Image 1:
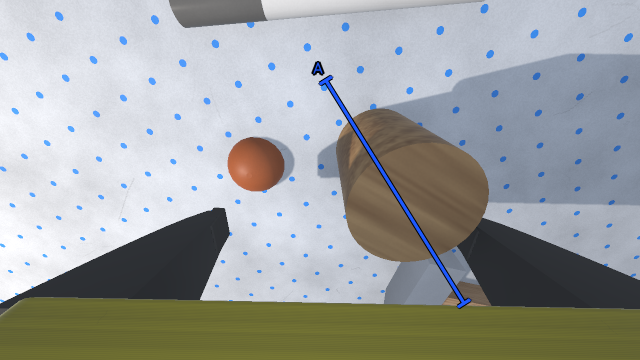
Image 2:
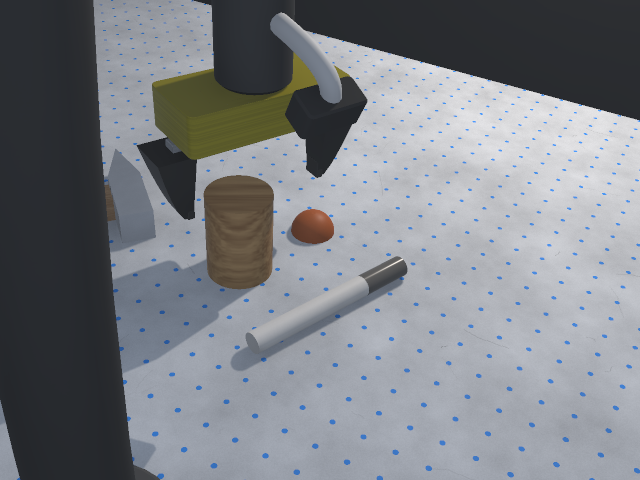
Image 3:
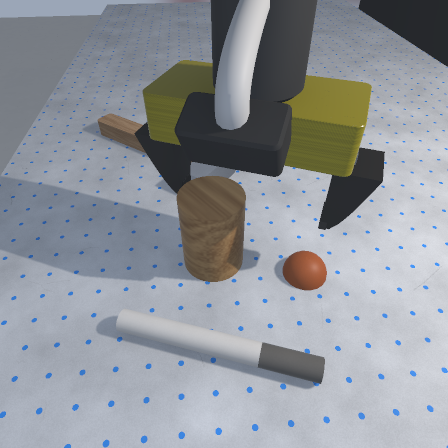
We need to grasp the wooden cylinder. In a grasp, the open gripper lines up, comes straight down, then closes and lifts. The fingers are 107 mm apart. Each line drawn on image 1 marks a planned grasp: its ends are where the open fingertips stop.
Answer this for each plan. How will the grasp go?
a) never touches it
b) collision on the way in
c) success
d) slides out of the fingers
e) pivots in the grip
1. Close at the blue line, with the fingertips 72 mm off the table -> a
